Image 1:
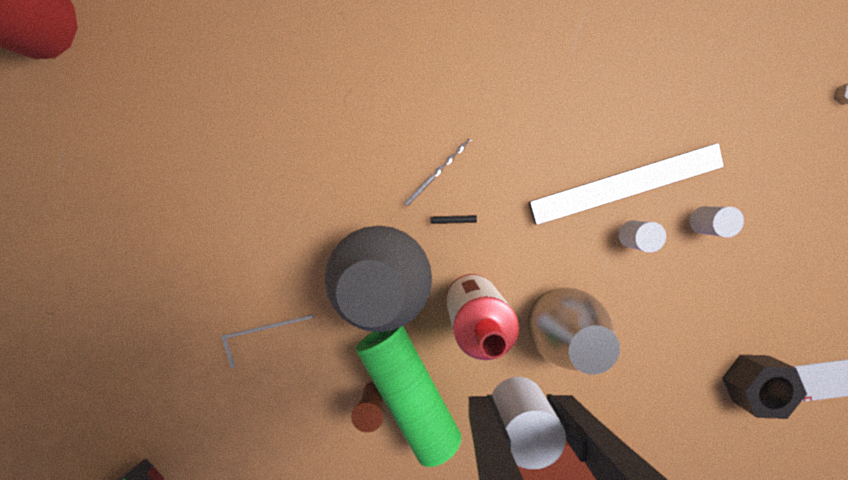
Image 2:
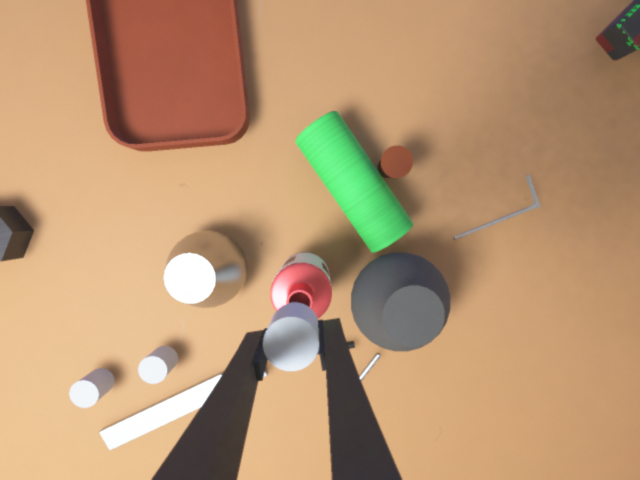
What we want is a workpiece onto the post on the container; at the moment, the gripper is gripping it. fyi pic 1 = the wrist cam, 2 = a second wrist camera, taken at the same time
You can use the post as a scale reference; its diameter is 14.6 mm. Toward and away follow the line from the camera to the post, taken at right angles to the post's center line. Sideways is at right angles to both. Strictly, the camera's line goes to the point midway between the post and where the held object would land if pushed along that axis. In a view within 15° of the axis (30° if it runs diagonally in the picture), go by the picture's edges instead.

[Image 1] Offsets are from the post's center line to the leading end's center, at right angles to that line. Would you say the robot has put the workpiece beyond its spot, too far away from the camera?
Yes
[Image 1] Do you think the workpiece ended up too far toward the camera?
No
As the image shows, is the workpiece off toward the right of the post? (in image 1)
No
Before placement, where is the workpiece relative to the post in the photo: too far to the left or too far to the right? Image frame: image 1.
It's too far to the left.
